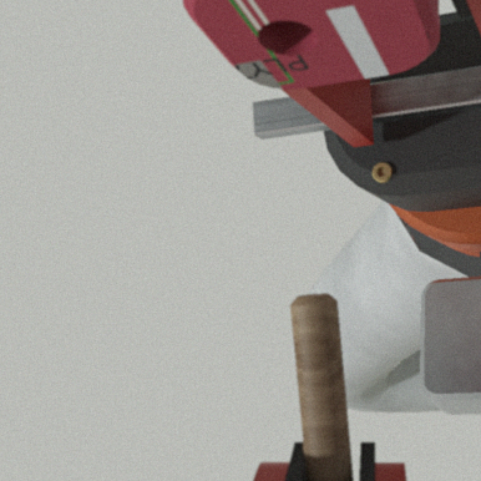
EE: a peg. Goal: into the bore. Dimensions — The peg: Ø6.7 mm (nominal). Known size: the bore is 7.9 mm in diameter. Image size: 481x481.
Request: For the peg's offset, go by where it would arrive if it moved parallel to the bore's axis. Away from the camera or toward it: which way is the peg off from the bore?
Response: away
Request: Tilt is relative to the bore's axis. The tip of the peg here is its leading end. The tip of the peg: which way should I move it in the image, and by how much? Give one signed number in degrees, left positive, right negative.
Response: -6.8°
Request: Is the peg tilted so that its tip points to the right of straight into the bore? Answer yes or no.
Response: no
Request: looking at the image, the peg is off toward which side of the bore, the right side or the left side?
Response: the right side
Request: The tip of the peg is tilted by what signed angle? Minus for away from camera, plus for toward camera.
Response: +20.0°
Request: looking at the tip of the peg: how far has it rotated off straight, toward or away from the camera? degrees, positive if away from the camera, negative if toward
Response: -20.0°
